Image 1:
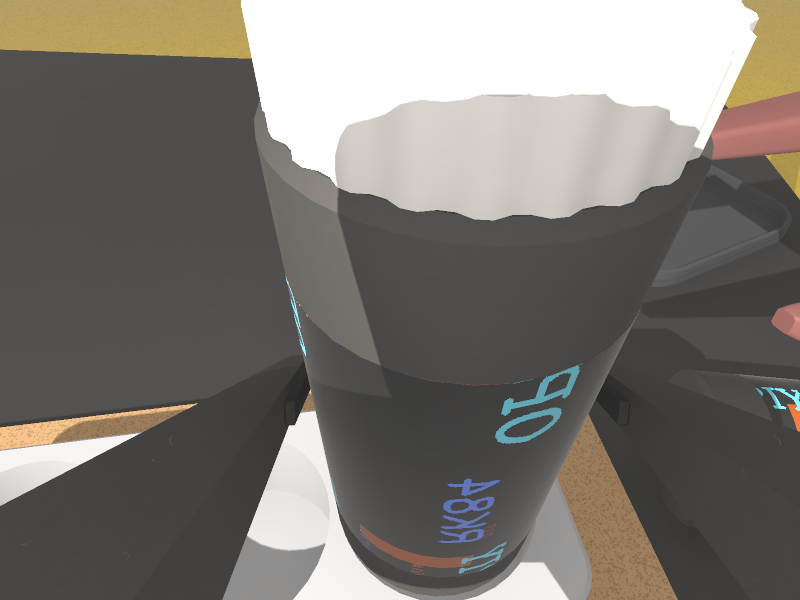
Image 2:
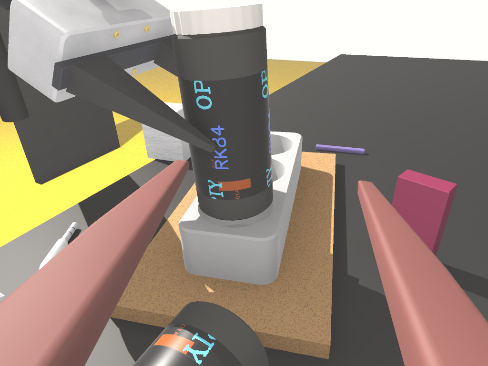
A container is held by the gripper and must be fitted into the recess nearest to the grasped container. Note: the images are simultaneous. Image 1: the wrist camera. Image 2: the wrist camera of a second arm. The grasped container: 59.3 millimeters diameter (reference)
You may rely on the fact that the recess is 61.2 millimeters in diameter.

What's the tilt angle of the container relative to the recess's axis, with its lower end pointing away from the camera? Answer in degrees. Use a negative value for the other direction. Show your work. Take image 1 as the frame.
If it were straight, the container would be seen about 26° from end-on
It's seen about 24° from end-on
Its rear end leans 26 - 24 = 2° closer to the camera, so its lower end points farther from the camera
Answer: 2
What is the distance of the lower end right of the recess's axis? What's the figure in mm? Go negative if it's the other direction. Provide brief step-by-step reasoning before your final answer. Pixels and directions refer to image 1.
Lower end at (433, 490), recess at (437, 494)
Gap along the axis ≈ 3.1 mm
Pushed straight in, it lands at (433, 495)
Its miss has a component of 3.8 px left
Scale that way ≈ 3.2 px/mm
Offset = 3.8 / 3.2 = 1.2 mm
Answer: -1.2
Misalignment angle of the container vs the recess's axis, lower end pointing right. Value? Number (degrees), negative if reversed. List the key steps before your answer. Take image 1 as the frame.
Lower end at (433, 490)
50 mm back along its center line: (443, 402)
If it were straight, that would be at (440, 394)
The difference has a component of 3.2 px right
At about 4.17 px/mm, that's 3.2 / 4.17 = 0.8 mm
Its rear end leans asin(0.8 / 50) = 1° that way, so its lower end points left
Answer: -1
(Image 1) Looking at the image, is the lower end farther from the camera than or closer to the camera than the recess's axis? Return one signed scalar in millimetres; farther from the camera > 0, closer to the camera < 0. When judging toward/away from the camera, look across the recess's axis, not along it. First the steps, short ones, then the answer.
Image 1: lower end at (433, 490), recess at (437, 494)
Image 2: lower end at (235, 200), recess at (236, 205)
Let g be the gap along the axis, d the offset away from image 1's camera, and s the offset to the right in image 1
s ≈ -1.2 mm
In image 1 it looks 0.8 mm out along the axis: 0.44 g + 0.9 d + 0.01 s = 0.8
In image 2 it looks 3.4 mm out along the axis: 0.85 g - 0.28 d - 0.45 s = 3.4
Solving: g = 3.2 mm, d = -0.6 mm
Answer: -0.6
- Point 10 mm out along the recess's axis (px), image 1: (438, 478)
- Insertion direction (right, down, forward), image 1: [0.01, 0.72, 0.69]
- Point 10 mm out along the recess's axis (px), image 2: (235, 194)
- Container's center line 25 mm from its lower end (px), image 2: (233, 172)
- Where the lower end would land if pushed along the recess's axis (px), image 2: (236, 204)
